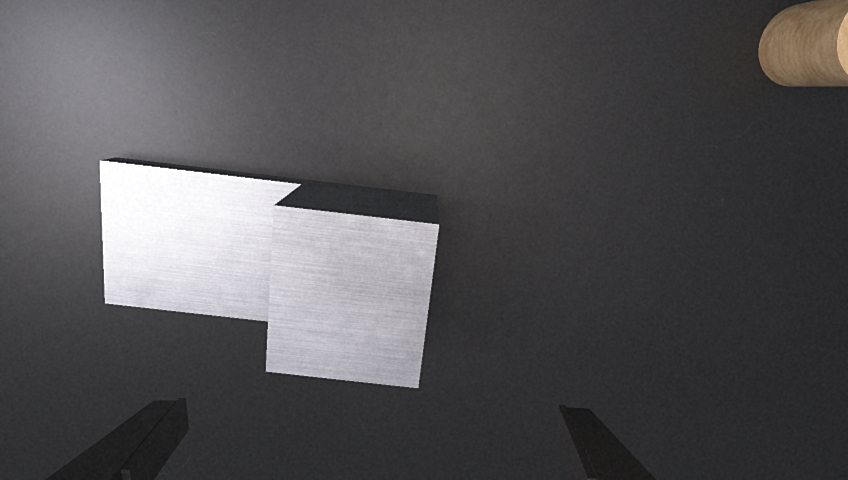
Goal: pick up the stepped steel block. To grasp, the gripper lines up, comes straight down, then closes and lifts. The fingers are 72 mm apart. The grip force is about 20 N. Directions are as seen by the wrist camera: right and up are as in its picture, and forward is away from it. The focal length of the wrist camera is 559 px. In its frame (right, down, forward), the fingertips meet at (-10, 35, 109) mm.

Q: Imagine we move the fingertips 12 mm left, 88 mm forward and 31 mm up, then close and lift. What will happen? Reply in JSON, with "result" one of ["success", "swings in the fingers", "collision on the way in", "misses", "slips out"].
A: {"result": "success"}

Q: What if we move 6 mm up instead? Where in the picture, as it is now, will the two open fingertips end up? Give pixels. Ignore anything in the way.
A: (188, 381) and (556, 388)

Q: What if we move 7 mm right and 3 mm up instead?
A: (224, 400) and (592, 407)
